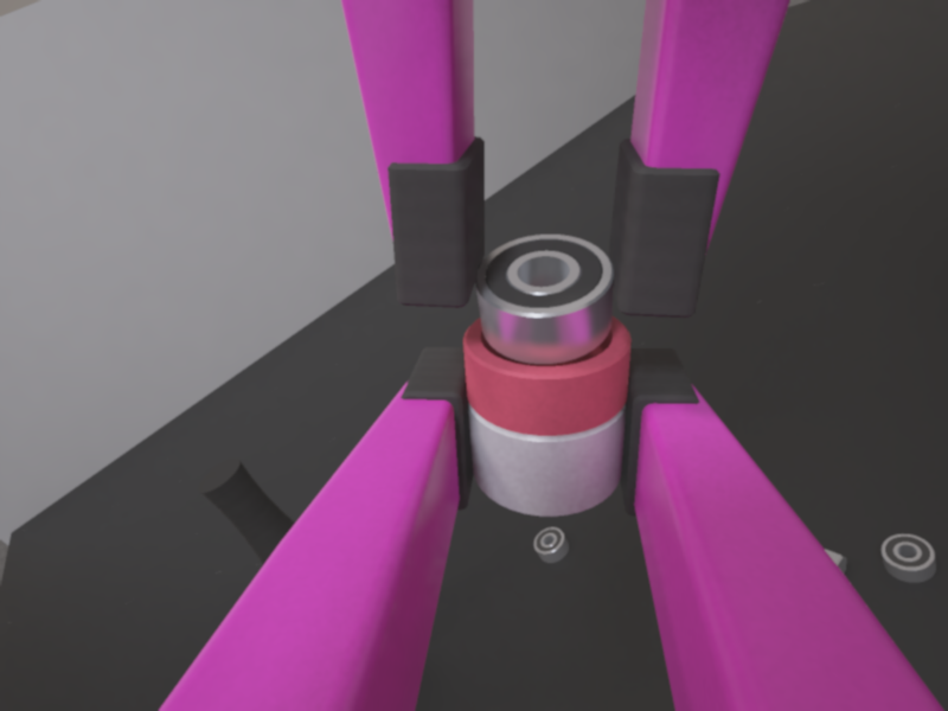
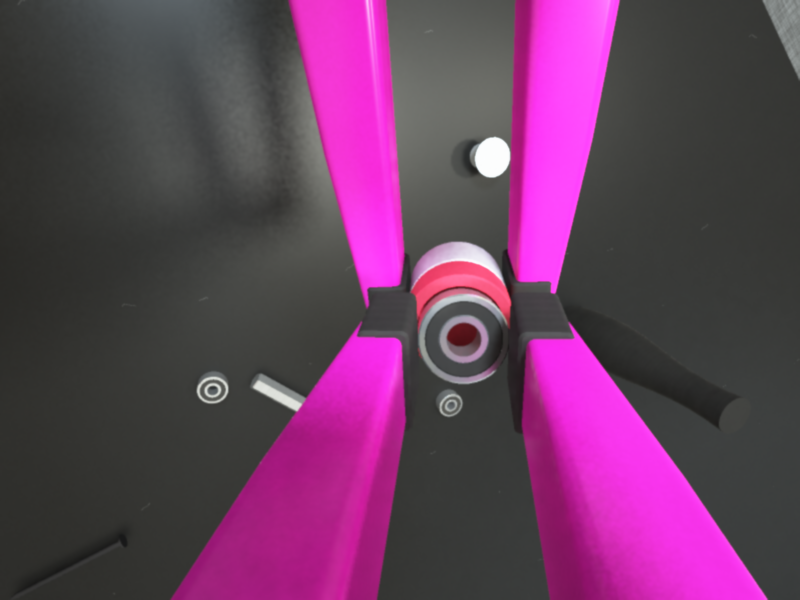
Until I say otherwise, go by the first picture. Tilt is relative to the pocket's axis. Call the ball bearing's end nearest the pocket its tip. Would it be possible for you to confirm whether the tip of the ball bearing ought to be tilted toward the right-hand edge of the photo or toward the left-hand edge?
It ought to be tilted toward the left-hand edge.
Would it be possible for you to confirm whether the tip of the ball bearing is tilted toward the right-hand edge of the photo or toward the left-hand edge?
It is tilted toward the right-hand edge.
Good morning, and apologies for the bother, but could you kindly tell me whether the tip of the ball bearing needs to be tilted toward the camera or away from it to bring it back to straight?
Toward
